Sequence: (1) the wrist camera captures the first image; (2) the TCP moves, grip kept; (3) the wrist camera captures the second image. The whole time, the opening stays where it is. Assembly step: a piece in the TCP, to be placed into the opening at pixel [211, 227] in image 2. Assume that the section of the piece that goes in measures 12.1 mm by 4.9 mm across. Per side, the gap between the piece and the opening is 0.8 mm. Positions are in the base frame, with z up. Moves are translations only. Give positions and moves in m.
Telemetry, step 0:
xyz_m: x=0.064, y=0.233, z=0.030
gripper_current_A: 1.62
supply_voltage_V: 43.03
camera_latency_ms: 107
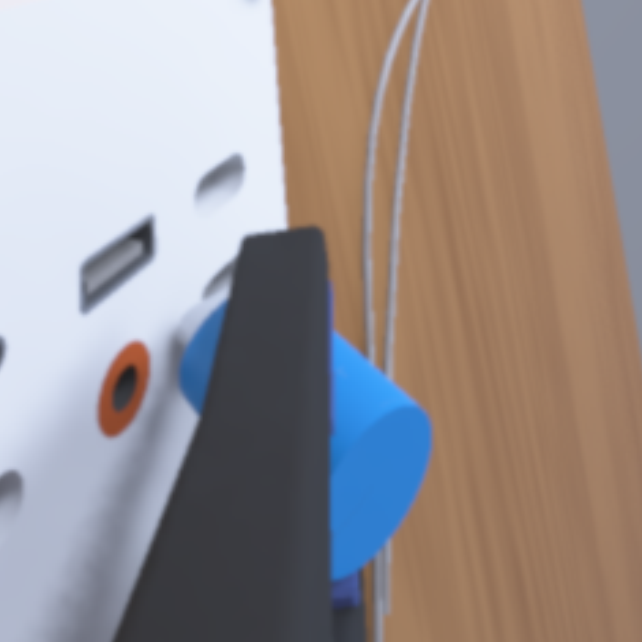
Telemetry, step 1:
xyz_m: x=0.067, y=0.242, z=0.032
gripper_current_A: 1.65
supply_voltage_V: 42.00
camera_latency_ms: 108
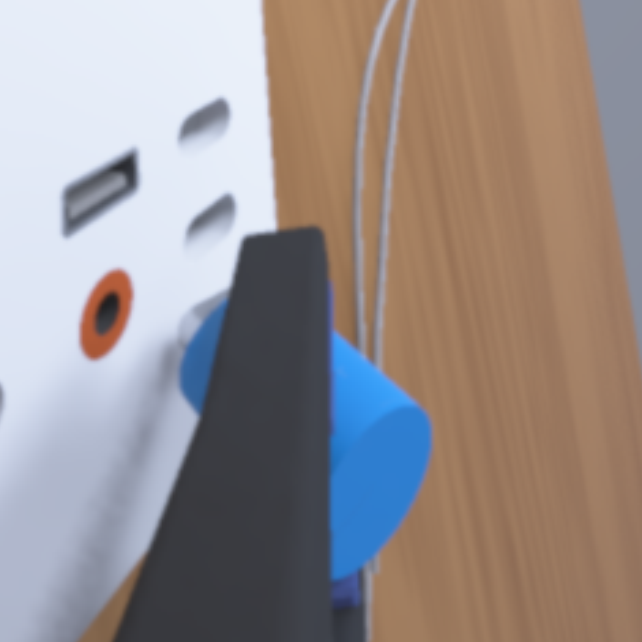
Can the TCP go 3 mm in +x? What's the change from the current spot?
x=0.003, y=0.000, z=0.000

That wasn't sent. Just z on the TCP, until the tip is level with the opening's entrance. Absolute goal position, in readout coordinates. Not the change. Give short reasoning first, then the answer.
Now at x=0.067, y=0.242, z=0.032
Move by x=0.000, y=0.000, z=-0.005
x: 0.067 + 0.000 = 0.067
y: 0.242 + 0.000 = 0.242
z: 0.032 - 0.005 = 0.027
=> x=0.067, y=0.242, z=0.027
